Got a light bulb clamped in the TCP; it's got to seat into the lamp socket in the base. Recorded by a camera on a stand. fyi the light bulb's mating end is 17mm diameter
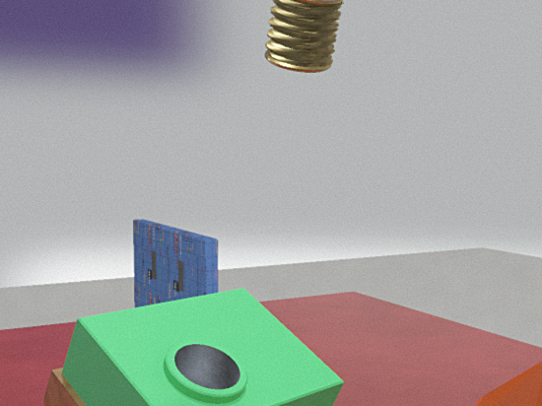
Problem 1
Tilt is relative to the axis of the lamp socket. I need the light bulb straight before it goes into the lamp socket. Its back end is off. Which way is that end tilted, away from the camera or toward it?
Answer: Toward the camera.
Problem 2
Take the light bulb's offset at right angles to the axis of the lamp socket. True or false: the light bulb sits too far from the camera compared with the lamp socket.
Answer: True
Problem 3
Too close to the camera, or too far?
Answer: Too far.
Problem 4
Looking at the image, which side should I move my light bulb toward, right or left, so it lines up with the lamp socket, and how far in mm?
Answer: Right, 6.3 mm
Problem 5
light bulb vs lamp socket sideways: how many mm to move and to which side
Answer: 6.3 mm, right
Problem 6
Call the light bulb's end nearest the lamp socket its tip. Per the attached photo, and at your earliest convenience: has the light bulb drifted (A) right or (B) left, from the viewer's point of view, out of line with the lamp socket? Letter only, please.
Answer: B
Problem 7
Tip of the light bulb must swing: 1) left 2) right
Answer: 1
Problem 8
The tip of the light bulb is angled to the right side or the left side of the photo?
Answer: It is angled to the right side.
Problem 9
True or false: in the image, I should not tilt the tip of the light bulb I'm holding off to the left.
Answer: False
